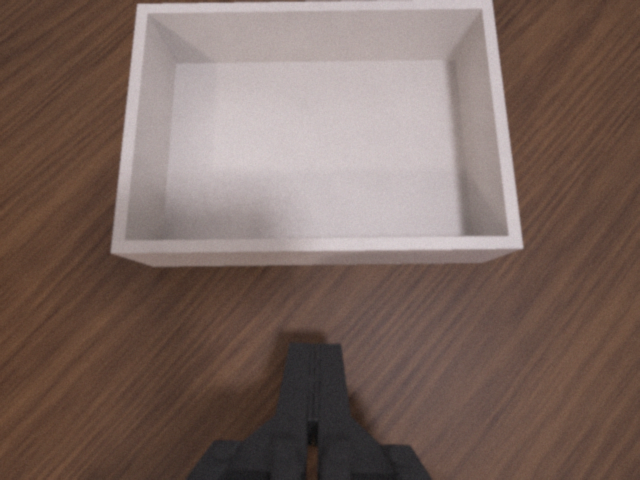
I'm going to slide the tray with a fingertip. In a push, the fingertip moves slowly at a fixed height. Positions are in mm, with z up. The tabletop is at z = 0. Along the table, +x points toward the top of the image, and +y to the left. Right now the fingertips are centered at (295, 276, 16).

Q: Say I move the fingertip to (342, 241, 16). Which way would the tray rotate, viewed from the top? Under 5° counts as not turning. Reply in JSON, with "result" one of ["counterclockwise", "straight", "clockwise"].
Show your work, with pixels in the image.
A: The push goes from (315, 358) to (411, 223).
In the image, it goes mostly up.
The center of mass is at (316, 144). Projected to the push's height, it's at (316, 137).
The push's line passes right of the center of mass.
Pushing up, right of the center of mass, turns it counterclockwise.
Answer: {"result": "counterclockwise"}

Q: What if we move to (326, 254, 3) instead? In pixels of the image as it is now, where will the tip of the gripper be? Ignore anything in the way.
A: (373, 271)
